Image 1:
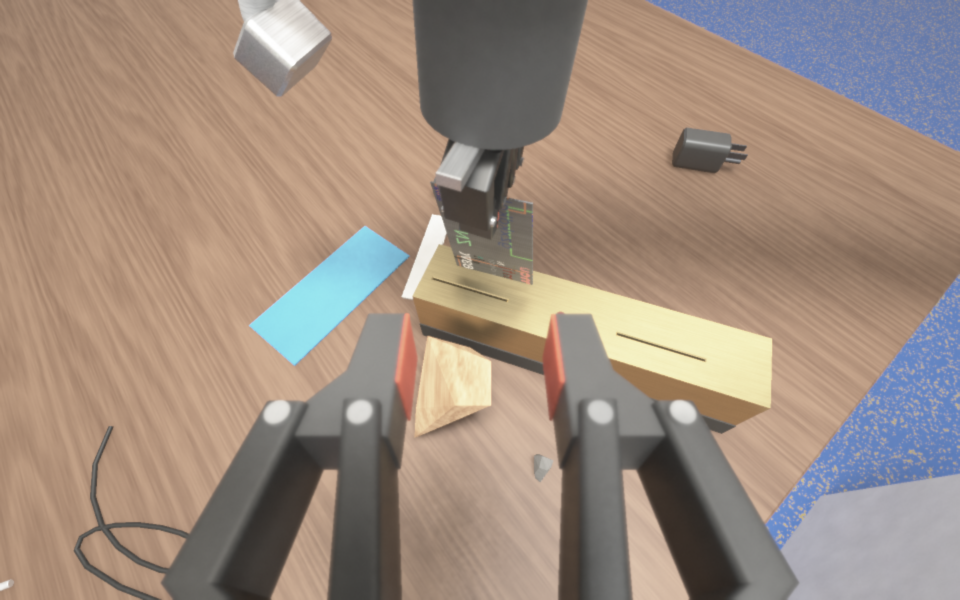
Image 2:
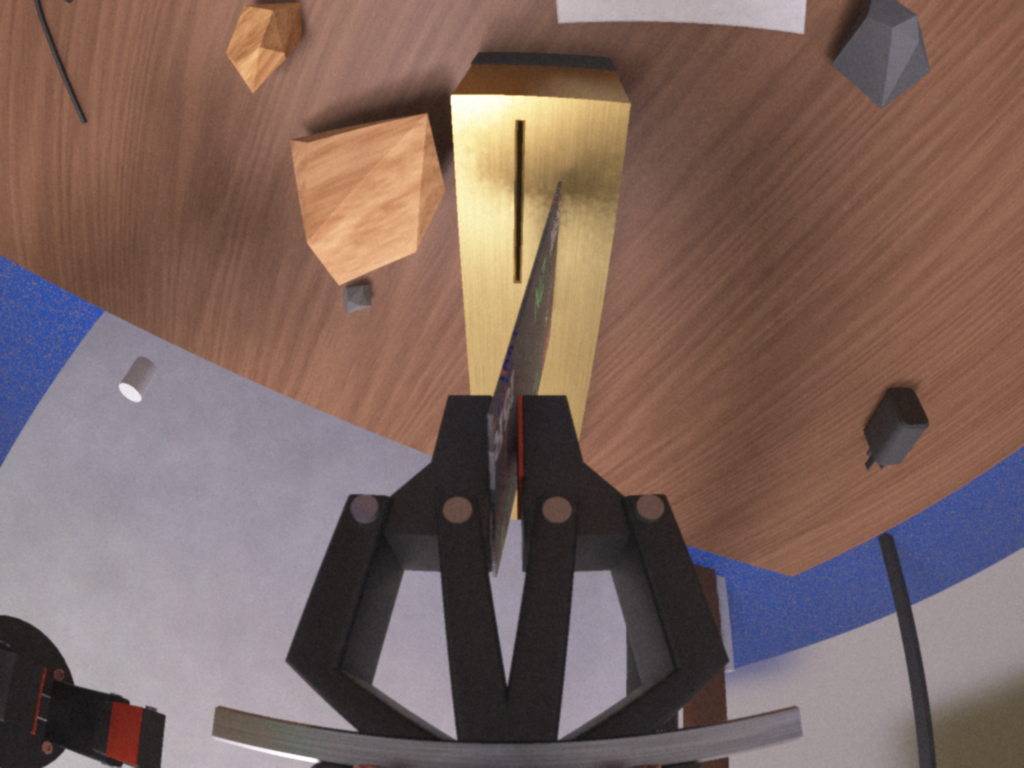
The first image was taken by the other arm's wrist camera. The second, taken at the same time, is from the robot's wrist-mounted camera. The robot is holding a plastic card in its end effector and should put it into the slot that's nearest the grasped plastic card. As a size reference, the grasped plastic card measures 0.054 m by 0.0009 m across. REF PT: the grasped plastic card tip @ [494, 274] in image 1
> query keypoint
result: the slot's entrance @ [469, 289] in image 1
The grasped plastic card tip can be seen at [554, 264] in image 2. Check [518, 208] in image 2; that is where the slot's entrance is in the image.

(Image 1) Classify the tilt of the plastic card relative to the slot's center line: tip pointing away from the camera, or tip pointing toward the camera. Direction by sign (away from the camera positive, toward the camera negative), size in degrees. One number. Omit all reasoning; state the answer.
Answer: 5.1

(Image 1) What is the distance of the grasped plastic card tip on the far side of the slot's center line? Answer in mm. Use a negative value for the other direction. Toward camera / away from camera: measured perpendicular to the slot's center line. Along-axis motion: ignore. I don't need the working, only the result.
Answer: 5.7

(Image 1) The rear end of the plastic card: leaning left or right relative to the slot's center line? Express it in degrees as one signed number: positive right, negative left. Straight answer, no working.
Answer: -5.6

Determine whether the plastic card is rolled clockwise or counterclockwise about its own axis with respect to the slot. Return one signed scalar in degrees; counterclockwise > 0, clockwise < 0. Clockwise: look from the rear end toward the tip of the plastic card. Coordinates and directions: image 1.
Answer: 0.0

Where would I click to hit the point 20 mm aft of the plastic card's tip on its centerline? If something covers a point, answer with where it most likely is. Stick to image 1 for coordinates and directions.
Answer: [491, 259]

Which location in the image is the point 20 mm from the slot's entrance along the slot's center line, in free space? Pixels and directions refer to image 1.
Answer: [468, 272]

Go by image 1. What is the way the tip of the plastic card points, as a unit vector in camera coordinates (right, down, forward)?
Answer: [0.11, 0.42, 0.90]

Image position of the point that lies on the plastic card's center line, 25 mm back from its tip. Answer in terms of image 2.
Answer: [542, 313]

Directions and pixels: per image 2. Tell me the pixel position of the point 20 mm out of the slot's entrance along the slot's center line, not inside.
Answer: [514, 244]

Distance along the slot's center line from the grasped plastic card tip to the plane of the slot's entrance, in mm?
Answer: 8.4 mm

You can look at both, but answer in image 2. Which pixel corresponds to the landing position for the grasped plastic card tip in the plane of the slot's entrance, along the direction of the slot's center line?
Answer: [554, 249]

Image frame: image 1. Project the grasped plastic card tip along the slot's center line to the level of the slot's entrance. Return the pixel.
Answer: [493, 281]

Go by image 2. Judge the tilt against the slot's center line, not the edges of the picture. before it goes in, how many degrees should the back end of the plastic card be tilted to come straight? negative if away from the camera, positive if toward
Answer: -3.4°

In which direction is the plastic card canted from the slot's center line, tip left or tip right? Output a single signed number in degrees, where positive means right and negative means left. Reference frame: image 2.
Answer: 6.8

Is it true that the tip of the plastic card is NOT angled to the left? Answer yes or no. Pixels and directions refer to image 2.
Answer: yes

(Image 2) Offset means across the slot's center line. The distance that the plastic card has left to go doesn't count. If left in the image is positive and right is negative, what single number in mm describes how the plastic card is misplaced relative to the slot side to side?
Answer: -11.6 mm

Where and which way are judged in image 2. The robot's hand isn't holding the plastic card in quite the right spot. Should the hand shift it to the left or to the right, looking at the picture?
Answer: It should shift it to the left.
